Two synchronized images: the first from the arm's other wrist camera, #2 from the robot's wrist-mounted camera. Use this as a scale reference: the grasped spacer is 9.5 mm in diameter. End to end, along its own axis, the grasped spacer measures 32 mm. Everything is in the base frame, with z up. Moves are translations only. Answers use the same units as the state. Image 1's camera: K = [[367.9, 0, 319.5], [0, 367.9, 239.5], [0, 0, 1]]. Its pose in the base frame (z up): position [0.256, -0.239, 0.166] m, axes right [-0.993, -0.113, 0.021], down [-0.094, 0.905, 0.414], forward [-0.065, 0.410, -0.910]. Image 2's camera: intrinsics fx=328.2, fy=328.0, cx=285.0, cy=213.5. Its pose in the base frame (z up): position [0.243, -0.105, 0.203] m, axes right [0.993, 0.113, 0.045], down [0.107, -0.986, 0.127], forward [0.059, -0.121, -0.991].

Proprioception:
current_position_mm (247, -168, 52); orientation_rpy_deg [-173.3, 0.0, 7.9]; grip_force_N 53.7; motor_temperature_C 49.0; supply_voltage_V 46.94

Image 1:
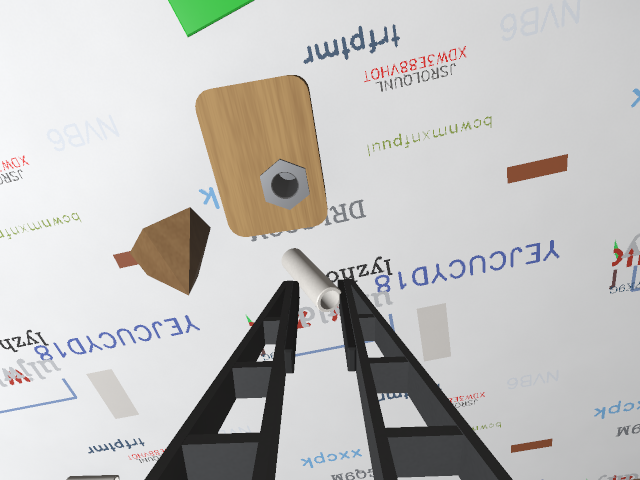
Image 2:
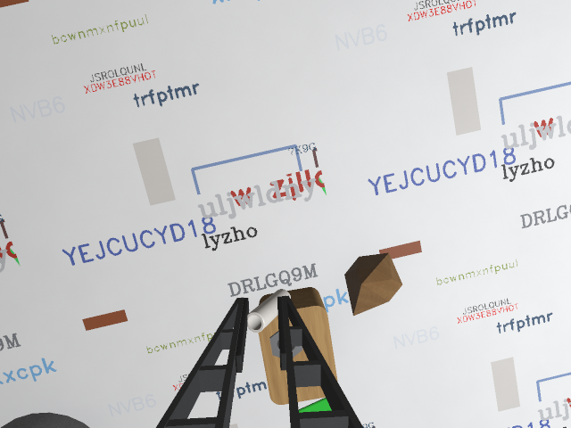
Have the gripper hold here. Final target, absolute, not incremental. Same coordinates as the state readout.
(247, -168, 52)
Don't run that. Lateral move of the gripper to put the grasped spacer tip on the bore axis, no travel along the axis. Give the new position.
(252, -196, 52)
